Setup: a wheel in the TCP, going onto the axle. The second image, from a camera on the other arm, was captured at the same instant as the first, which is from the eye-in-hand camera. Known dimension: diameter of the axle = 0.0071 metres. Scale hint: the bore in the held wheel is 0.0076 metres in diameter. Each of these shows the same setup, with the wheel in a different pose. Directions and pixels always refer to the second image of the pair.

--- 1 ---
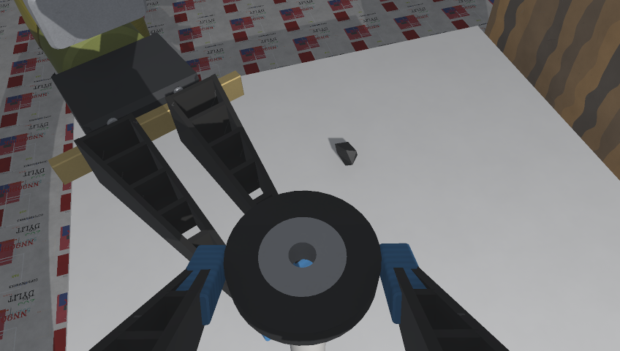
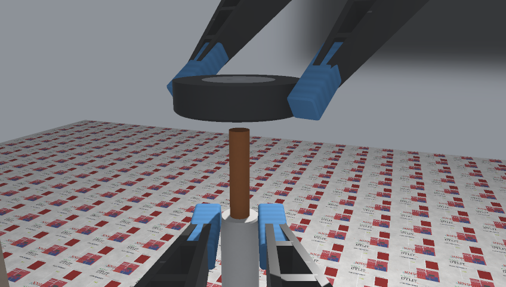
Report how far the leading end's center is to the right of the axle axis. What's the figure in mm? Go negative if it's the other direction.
-0.1

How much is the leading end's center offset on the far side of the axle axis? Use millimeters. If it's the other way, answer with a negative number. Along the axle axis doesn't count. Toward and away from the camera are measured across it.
0.0

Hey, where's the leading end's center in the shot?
(238, 110)

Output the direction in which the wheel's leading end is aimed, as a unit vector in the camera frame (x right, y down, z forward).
[0.00, 0.97, 0.25]

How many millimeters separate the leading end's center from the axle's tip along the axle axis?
6.7 mm

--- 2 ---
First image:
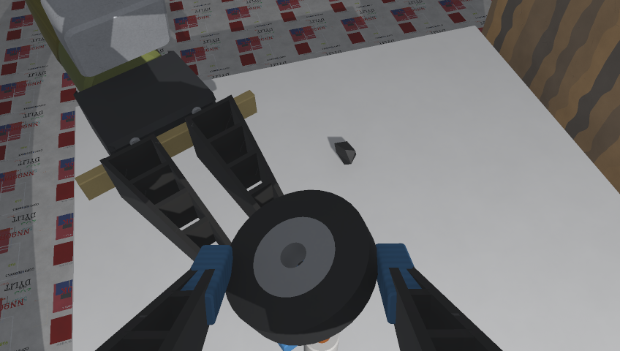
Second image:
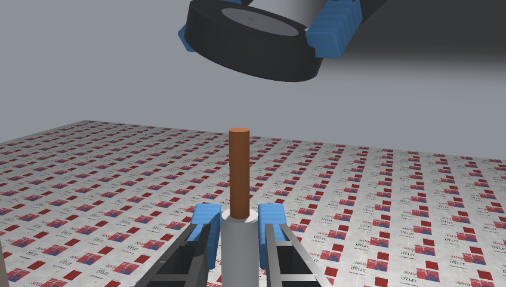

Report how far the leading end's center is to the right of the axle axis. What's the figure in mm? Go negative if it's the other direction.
4.1

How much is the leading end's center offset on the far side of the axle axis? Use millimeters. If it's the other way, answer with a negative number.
-3.7

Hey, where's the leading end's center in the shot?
(251, 53)

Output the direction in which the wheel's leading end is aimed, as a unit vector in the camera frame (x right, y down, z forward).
[-0.26, 0.84, 0.47]

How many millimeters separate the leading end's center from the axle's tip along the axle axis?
25.0 mm

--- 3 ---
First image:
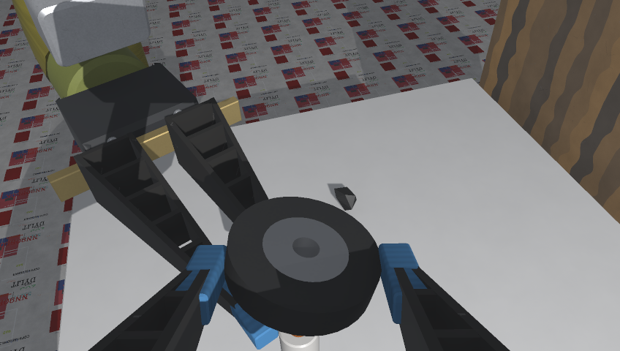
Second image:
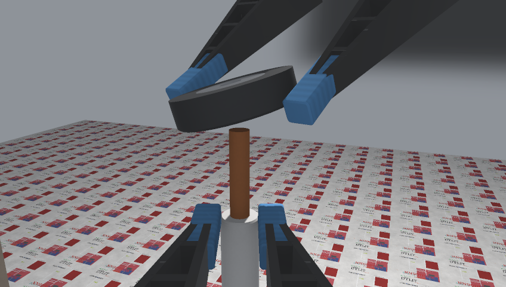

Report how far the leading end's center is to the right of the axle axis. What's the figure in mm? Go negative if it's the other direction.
-0.1

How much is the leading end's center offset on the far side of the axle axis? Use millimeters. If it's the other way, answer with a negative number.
2.2

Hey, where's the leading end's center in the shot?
(238, 112)

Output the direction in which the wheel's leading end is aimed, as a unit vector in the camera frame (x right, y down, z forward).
[0.27, 0.94, 0.23]

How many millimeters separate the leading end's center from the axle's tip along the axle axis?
5.6 mm

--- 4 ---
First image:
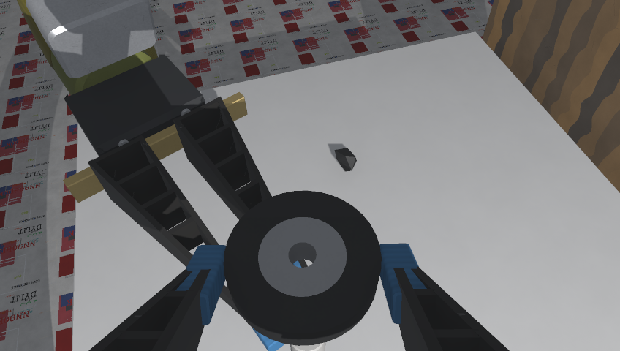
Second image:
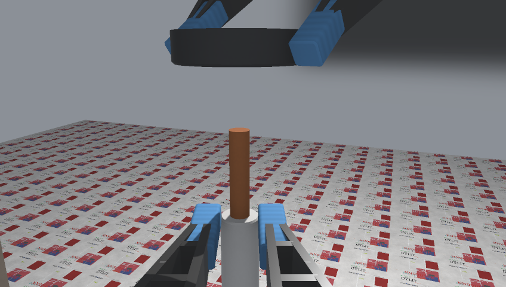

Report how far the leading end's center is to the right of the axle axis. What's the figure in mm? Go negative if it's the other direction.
0.0

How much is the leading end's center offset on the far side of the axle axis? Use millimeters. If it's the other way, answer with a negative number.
0.0

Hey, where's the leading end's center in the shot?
(238, 63)

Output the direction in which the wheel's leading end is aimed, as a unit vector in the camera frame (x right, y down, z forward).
[0.00, 0.97, 0.25]

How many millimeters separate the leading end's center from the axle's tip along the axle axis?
21.9 mm

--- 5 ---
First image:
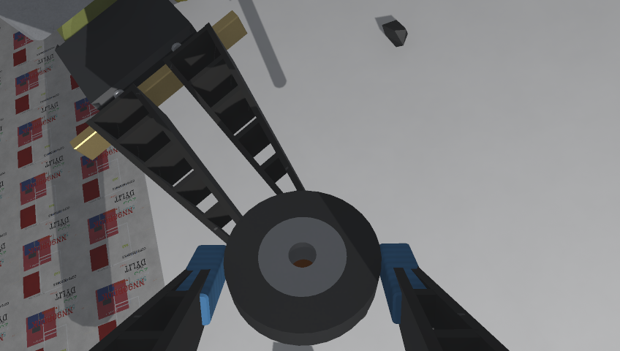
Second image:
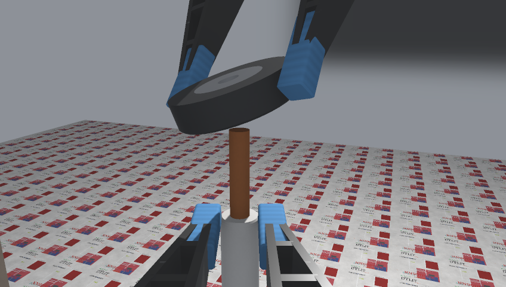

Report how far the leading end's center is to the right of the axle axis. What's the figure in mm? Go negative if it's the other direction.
-0.2

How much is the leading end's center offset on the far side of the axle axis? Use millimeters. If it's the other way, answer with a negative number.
2.7

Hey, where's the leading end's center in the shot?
(238, 107)

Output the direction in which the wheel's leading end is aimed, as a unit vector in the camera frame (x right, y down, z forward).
[0.32, 0.89, 0.33]

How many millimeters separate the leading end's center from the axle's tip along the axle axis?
7.1 mm

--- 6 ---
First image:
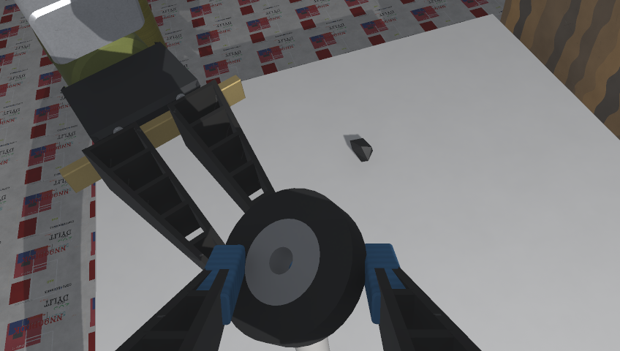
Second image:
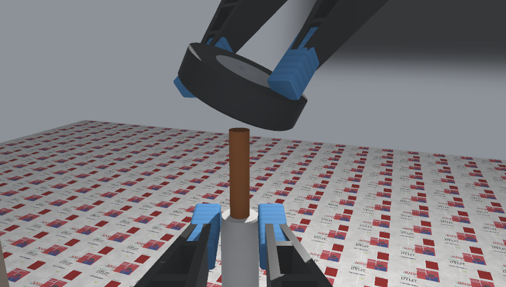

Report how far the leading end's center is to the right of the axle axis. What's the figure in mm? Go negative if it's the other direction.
-0.7

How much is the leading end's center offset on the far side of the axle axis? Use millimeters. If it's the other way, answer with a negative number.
3.0

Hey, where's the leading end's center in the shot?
(237, 99)

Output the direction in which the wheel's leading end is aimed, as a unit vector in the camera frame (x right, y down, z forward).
[-0.42, 0.84, 0.35]

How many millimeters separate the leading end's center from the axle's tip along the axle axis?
10.0 mm
